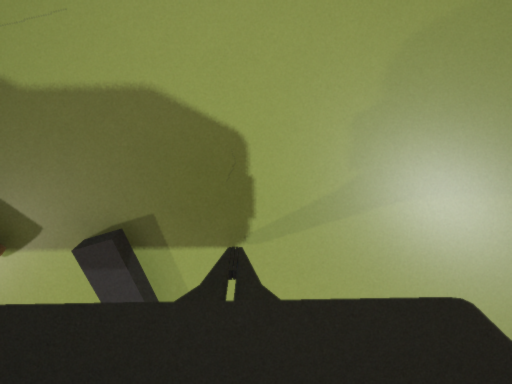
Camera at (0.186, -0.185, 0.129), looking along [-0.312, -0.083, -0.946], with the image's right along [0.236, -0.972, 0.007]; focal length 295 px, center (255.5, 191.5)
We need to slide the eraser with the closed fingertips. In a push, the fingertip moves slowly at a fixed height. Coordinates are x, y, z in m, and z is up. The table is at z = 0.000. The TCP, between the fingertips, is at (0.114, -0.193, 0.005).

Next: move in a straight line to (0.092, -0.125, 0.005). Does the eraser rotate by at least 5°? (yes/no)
yes

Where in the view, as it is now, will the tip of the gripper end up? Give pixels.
(87, 259)

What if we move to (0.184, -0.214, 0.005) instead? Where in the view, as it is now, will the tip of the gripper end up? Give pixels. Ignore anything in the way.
(321, 113)
